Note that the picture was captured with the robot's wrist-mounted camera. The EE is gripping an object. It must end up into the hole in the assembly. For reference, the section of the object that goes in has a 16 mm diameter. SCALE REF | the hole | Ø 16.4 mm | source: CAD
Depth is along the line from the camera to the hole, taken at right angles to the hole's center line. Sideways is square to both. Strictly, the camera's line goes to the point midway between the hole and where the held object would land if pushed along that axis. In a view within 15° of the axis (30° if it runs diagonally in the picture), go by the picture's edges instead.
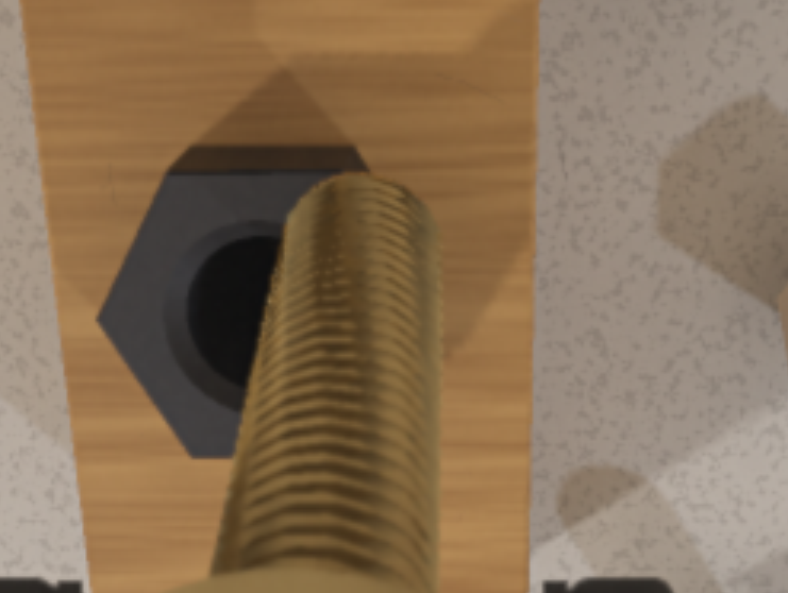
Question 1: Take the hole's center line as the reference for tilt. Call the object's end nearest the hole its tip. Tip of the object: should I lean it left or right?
Right.

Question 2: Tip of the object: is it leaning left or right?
Left.

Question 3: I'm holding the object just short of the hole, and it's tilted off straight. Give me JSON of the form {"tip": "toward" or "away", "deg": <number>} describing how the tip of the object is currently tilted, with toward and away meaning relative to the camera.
{"tip": "toward", "deg": 9}

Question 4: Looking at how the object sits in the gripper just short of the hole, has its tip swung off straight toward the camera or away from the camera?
Its tip has swung 9° toward the camera.

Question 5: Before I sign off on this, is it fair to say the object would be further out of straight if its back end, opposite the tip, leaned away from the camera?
Yes

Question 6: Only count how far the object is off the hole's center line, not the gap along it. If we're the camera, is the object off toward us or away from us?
toward us

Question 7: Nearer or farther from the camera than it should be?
nearer

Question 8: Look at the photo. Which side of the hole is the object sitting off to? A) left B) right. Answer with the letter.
B
